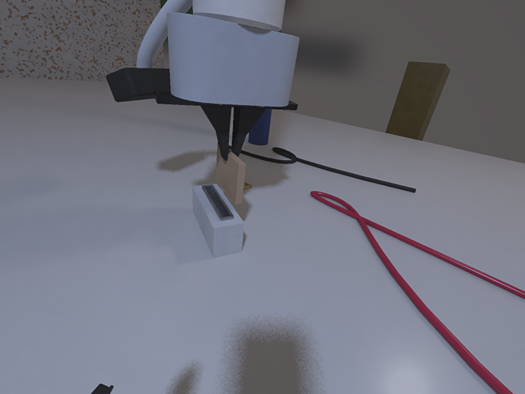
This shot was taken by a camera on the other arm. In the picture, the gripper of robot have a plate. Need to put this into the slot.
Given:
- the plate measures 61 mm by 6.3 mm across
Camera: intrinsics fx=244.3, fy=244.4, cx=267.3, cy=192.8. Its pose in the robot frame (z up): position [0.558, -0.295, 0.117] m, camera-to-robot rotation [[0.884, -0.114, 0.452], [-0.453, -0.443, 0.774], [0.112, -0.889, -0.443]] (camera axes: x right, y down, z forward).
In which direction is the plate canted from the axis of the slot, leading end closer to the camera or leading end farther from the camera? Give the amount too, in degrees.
1.4 degrees closer

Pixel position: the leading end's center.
(227, 189)

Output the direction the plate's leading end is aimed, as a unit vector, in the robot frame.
[-0.04, -0.01, -1.00]

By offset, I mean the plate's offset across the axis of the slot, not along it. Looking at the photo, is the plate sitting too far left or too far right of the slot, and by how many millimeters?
Too far right, 10 mm

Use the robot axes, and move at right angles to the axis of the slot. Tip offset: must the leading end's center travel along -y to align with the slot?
Yes

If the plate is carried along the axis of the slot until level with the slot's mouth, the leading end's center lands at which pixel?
(227, 193)

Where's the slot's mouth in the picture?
(216, 199)

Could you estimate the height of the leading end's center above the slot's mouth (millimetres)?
4

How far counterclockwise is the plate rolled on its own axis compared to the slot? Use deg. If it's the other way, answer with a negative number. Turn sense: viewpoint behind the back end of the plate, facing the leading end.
0.0

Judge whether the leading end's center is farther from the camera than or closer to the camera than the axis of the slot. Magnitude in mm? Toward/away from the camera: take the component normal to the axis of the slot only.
13 mm farther

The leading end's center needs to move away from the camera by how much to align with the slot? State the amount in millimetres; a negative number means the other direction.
-13

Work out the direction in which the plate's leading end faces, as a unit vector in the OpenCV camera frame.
[-0.14, 0.90, 0.41]

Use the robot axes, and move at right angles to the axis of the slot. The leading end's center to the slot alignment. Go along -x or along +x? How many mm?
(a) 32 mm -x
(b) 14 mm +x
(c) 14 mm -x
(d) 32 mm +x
c

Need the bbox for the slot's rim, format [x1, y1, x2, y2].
[204, 185, 231, 216]

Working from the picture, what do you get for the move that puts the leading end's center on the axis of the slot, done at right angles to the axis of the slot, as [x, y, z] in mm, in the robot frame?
[-13.9, -8.8, 0.0]

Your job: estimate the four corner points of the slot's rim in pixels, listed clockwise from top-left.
(204, 186), (211, 185), (231, 215), (222, 216)
